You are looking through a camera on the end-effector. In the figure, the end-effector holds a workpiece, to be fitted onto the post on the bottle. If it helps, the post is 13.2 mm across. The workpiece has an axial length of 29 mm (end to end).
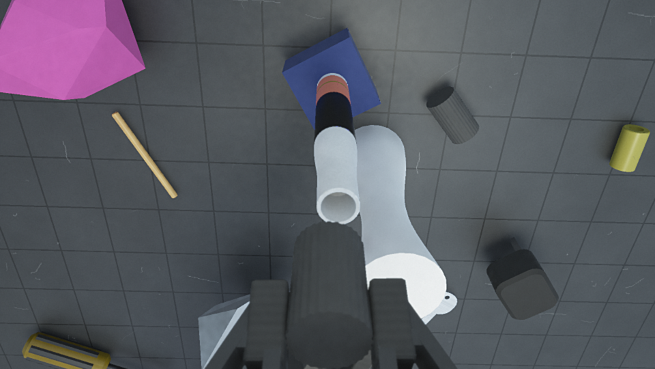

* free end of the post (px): (338, 207)
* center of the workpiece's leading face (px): (328, 248)
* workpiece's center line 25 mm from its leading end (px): (329, 327)
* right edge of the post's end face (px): (360, 206)
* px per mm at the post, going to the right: 3.3
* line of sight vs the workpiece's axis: 41 deg
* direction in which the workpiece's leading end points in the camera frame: [0.00, -0.54, 0.84]
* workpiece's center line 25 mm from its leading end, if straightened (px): (329, 323)
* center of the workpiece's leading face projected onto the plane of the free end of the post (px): (328, 202)

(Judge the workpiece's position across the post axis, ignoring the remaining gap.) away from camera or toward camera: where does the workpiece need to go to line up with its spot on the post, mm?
away from camera, 2.0 mm

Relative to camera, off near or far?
Near

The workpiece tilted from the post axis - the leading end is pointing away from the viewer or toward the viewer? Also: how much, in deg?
toward, 3 deg

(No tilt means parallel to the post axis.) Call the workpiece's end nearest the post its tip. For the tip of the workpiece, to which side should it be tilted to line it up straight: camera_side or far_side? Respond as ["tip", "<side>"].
["tip", "far_side"]

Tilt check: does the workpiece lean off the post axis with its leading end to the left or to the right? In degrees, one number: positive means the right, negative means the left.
0
